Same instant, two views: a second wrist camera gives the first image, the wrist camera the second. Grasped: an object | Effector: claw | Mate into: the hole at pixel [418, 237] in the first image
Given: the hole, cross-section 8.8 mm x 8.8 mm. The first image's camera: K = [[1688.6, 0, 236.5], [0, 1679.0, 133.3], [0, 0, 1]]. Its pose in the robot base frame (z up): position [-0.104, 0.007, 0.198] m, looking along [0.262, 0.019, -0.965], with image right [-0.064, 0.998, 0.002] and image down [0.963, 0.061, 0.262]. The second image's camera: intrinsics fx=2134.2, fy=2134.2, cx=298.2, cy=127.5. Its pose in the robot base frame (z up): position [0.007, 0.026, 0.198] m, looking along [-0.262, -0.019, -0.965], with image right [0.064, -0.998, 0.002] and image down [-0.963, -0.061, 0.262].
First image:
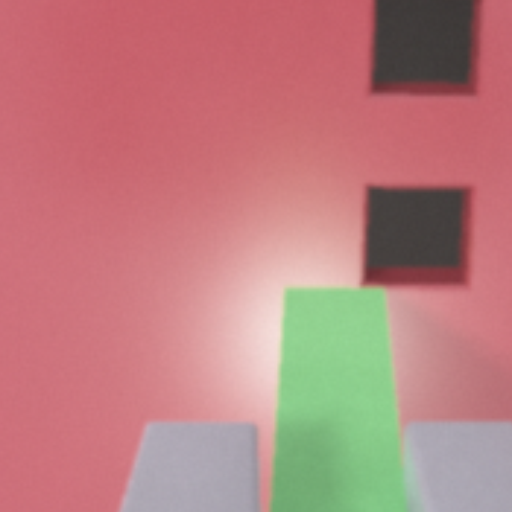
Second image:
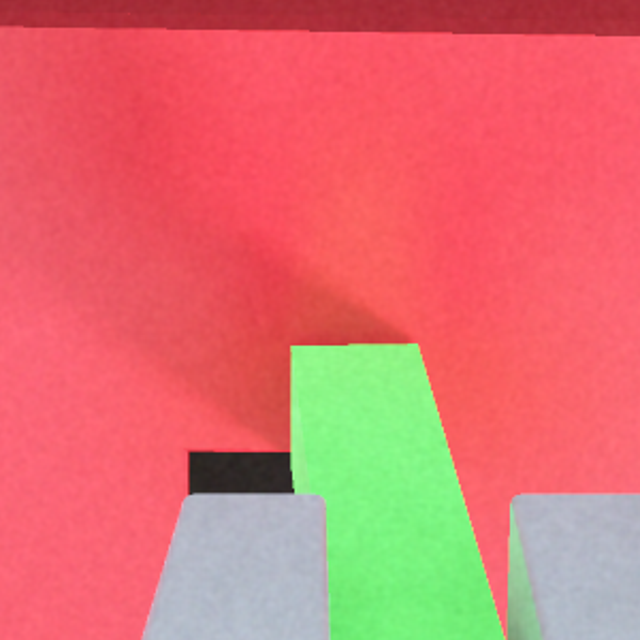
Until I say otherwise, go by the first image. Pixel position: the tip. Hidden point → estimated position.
(333, 331)
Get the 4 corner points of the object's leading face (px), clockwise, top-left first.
(289, 289), (378, 291), (376, 373), (288, 371)
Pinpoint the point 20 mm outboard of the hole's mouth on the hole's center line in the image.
(446, 324)
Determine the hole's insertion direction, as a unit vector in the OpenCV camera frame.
[0.00, -0.26, 0.96]
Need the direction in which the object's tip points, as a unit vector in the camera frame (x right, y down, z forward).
[0.05, -0.26, 0.96]
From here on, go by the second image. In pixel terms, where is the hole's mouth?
(250, 512)
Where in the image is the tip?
(353, 401)
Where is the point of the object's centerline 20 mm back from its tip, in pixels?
(379, 531)
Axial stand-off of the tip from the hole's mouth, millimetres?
0 mm
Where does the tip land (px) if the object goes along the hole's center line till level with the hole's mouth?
(353, 399)
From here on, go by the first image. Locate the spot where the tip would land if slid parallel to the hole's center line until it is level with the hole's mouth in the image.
(333, 330)
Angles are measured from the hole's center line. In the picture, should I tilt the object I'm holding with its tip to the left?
Yes
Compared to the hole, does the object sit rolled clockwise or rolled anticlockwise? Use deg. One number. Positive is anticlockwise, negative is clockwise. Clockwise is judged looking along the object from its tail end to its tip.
0.8
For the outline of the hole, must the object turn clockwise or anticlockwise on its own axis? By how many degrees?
0.8° clockwise
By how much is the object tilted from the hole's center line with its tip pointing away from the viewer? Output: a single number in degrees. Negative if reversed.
0.7
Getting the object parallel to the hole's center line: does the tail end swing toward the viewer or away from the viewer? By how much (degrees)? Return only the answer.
0.7° away
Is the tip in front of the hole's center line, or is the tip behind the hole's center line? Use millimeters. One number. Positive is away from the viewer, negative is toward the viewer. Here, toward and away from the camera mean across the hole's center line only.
7
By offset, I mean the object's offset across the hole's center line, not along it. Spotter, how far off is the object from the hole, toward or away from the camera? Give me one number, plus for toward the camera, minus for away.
-7 mm
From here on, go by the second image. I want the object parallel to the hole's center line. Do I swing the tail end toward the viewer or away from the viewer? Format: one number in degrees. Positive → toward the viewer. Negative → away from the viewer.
0.1
